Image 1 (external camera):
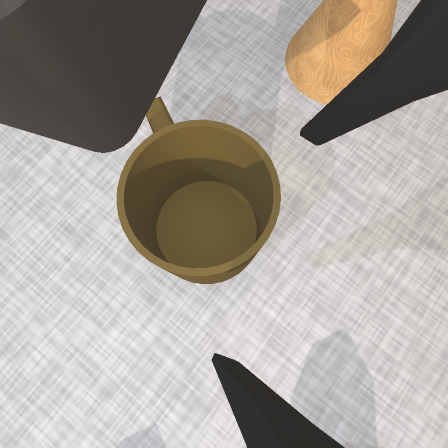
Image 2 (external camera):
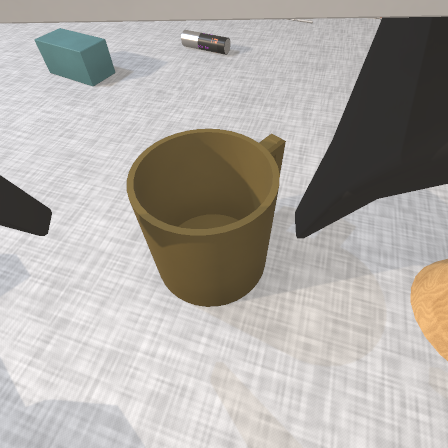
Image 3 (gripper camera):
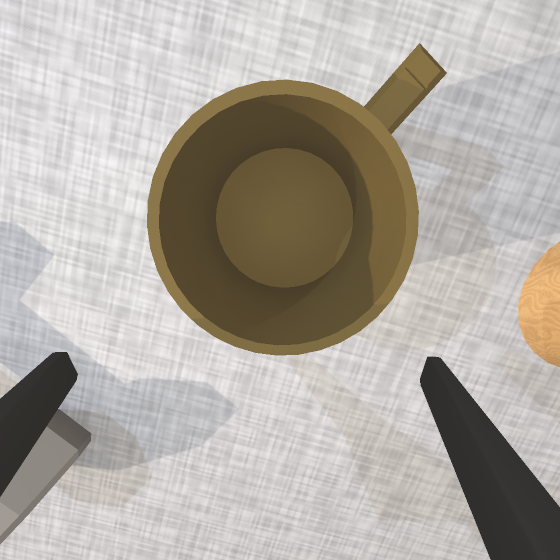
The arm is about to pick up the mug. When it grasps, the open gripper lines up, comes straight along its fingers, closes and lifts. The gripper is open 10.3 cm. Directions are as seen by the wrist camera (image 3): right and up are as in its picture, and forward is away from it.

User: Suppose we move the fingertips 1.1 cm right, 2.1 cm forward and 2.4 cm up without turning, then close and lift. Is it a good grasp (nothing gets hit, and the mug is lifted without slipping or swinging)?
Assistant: Yes.

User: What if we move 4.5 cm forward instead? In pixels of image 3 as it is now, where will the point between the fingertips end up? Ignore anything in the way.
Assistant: (256, 338)

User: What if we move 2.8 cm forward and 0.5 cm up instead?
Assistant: (253, 333)

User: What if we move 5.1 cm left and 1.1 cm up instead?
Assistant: (72, 327)

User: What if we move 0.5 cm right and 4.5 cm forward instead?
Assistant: (269, 338)

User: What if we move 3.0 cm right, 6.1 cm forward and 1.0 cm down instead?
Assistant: (321, 352)

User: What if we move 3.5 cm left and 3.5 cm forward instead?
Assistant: (169, 342)

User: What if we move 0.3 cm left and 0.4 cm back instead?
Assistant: (232, 370)

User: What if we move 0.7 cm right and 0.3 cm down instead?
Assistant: (270, 374)
